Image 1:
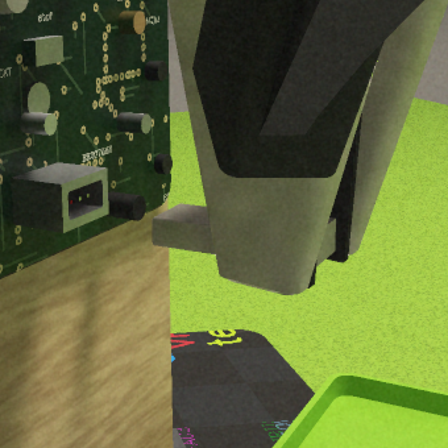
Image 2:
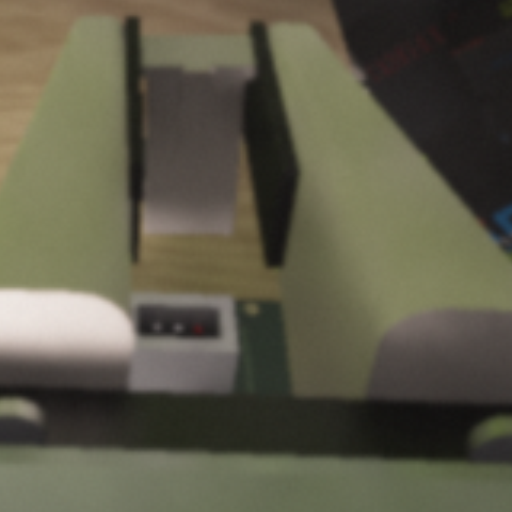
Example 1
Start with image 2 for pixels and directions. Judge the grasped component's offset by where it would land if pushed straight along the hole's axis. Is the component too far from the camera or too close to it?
Too far from the camera, by 2.6 mm.

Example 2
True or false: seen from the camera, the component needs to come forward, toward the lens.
True

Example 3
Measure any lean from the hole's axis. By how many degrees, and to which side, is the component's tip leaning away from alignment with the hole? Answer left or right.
3 degrees, right

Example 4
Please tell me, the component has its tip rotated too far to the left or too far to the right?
Too far to the right.

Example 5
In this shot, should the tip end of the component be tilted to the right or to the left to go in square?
It should be tilted to the left.
